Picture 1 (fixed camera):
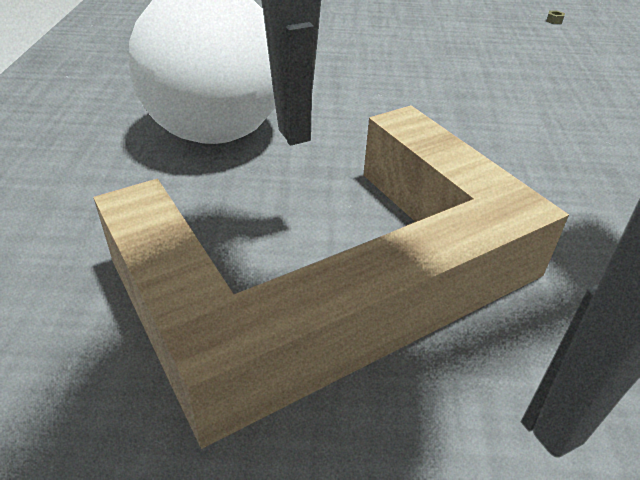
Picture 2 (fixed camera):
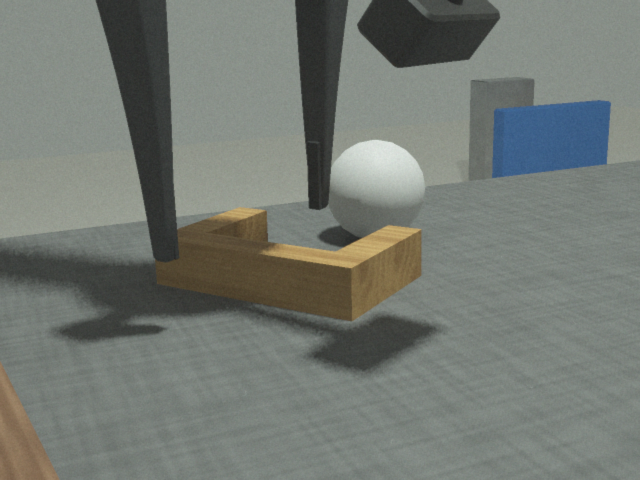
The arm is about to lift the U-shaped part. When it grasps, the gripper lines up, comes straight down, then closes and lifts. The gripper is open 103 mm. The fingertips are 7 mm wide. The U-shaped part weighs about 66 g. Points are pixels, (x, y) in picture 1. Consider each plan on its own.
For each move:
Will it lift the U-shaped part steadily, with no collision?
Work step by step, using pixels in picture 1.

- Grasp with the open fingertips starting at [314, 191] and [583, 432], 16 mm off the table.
Way in: clear.
The fingers overlap it by 9 mm from their tips.
Width at the pads: 19 mm
Once gripped, the pads press on it head-on.
Weight: about 66 g
Center of mass: [346, 257], 19 mm horizontally from the middle of where it's gripped
The pads can hold that.
Answer: Yes.

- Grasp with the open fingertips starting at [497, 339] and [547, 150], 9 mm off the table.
Way in: clear.
The fingers overlap it by 16 mm from their tips.
They meet a corner or a slope.
That's too steep for friction to hold.
Answer: No.

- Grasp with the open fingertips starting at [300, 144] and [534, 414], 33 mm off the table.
Way in: clear.
Between the pads: nothing. They close 8 mm short of it.
Answer: No.
